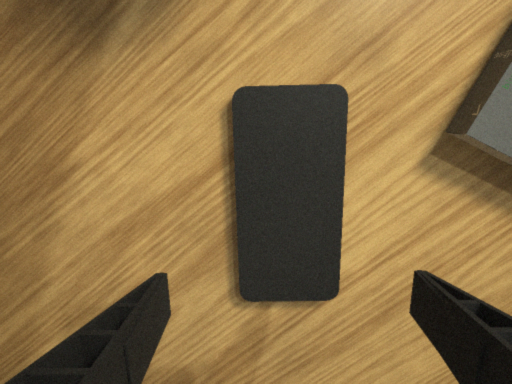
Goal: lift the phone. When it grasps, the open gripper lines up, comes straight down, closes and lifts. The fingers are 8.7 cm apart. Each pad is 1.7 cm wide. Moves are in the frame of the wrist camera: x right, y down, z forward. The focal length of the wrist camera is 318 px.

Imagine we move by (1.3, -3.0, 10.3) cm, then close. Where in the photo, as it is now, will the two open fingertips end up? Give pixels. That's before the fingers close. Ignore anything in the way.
(229, 202) and (356, 200)

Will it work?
Yes.

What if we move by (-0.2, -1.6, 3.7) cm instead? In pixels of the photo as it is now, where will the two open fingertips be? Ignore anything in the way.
(187, 236) and (369, 233)

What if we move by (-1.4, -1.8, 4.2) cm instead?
(164, 229) and (340, 227)

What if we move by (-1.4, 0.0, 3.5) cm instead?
(159, 270) and (344, 268)
